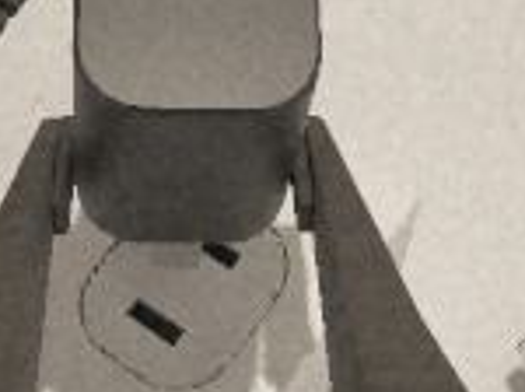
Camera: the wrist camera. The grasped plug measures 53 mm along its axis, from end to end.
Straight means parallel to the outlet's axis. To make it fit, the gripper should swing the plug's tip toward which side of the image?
Right
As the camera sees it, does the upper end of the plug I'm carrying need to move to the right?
No
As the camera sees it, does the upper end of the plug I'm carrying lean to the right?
Yes
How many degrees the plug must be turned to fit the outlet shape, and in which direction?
36° clockwise
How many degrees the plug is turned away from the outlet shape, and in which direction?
36° counterclockwise
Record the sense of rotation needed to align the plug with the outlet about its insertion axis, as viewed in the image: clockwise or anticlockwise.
clockwise
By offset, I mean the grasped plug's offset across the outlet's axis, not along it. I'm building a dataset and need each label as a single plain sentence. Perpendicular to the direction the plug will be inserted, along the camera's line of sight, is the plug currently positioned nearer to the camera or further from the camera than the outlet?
It is positioned further from the camera.
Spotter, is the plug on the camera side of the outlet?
No
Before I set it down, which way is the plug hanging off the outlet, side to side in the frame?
Left
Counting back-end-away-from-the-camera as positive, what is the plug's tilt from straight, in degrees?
-2 degrees
